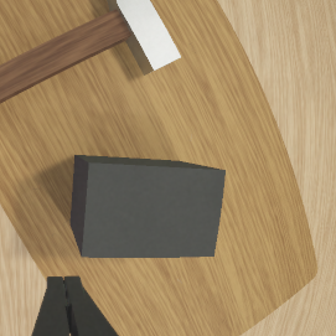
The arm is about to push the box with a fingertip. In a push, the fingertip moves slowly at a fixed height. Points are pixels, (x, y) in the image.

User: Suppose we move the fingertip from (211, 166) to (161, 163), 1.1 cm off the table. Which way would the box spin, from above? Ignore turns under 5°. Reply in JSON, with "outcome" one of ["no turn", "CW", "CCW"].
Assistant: {"outcome": "CCW"}
